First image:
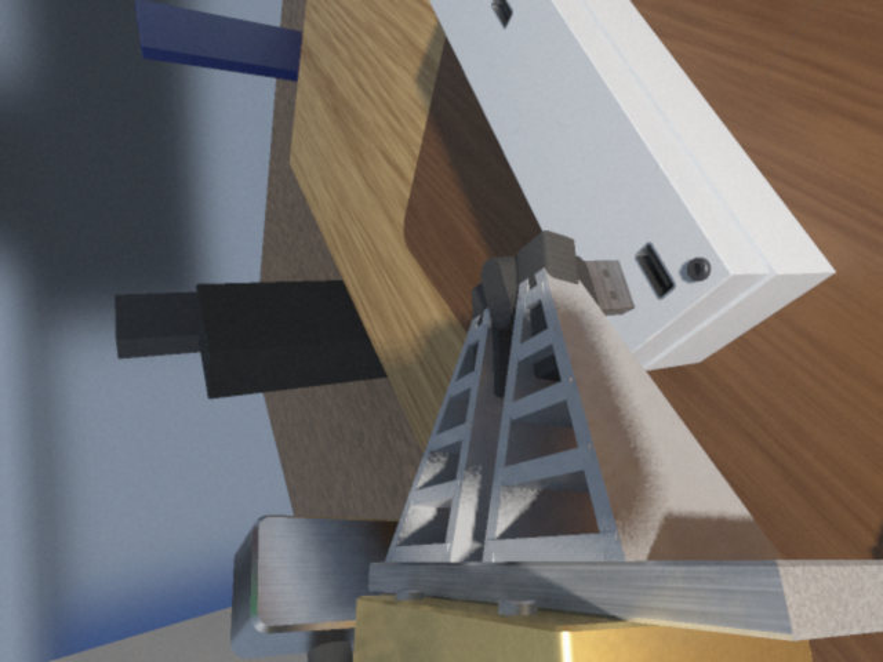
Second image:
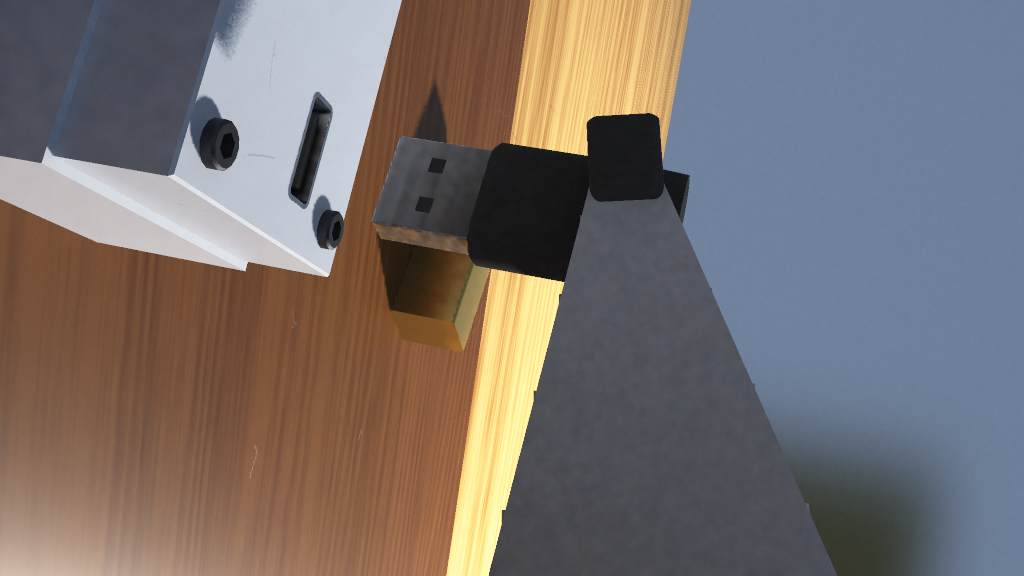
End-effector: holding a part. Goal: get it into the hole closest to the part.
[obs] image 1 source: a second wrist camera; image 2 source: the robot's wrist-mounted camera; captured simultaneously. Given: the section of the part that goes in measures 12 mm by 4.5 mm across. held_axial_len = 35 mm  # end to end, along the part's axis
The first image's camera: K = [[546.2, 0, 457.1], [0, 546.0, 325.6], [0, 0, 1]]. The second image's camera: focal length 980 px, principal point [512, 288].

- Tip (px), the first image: [621, 287]
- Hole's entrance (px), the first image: [654, 270]
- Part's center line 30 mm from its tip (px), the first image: [514, 292]
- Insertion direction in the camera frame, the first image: [0.87, -0.07, 0.49]
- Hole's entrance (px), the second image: [310, 150]
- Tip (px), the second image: [389, 186]
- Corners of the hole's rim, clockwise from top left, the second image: [316, 95], [331, 111], [305, 205], [289, 192]
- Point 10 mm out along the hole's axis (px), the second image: [385, 163]
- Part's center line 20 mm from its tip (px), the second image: [551, 214]
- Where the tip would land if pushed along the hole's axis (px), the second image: [299, 171]
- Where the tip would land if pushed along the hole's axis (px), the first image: [656, 285]
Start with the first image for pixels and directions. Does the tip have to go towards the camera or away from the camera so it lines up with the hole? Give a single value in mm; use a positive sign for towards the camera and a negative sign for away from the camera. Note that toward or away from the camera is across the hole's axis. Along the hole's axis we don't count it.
-0.6
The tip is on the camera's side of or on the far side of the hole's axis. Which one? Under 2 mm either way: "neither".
neither
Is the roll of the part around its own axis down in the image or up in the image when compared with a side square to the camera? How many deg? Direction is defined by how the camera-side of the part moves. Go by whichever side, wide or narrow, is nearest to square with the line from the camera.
Up, 22 degrees
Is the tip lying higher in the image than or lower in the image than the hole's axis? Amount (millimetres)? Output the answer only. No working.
Lower, 3.6 mm
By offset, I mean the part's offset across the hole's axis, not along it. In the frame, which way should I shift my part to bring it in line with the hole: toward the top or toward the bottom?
top
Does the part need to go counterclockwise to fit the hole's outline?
Yes
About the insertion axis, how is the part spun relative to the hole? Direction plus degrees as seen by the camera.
CW 11°
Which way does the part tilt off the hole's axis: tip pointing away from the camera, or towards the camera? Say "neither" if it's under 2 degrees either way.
neither
